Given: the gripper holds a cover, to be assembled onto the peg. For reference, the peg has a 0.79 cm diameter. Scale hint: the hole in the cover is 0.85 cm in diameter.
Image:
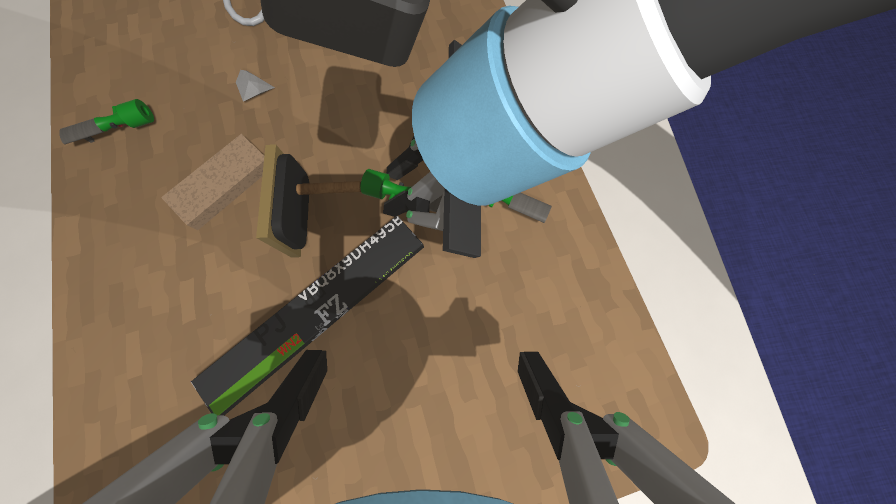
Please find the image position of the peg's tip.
[361, 186]
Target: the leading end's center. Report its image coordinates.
[365, 181]
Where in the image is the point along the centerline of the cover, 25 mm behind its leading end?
[398, 190]
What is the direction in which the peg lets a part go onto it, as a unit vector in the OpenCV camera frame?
[-1.00, 0.05, -0.02]
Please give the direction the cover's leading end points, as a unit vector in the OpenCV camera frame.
[-0.96, -0.29, 0.07]
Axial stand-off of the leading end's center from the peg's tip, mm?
3 mm
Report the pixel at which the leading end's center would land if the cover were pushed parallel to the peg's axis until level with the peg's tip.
[361, 181]
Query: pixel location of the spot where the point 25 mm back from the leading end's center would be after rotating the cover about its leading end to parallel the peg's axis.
[400, 179]
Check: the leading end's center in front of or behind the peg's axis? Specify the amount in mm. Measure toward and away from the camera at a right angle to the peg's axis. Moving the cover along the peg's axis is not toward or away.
Can't tell exactly from this view: somewhere between 4 mm in front and 10 mm behind. I'd look again from closer, or from another side.
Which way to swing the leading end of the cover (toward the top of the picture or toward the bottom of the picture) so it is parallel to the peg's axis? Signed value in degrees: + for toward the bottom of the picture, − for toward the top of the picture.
18
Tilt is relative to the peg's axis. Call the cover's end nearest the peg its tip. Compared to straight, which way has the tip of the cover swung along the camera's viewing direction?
Away from the camera
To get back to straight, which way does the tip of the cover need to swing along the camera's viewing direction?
Toward the camera
